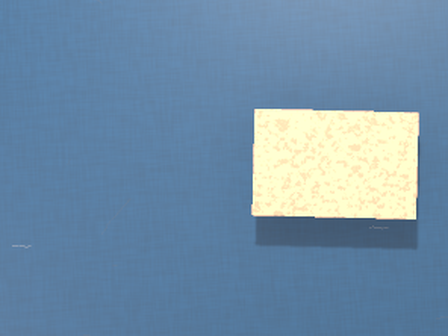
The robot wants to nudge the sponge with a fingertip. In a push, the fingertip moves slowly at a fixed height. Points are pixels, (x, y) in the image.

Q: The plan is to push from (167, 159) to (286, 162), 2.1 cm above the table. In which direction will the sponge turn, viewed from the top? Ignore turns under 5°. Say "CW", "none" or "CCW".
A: none
